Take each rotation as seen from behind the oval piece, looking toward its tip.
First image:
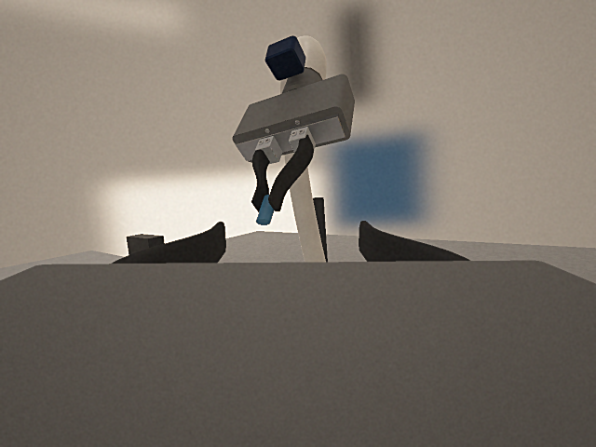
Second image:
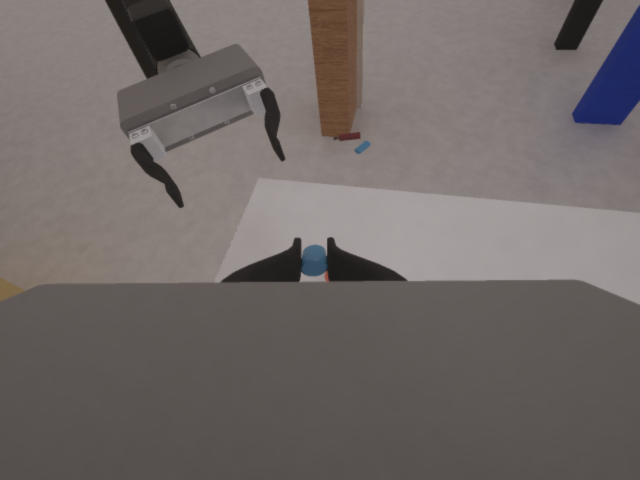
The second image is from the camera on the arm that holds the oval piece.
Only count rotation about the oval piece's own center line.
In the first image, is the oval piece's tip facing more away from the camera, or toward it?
Toward
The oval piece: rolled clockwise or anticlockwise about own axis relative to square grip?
Anticlockwise
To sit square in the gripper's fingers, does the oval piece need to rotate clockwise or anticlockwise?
Clockwise
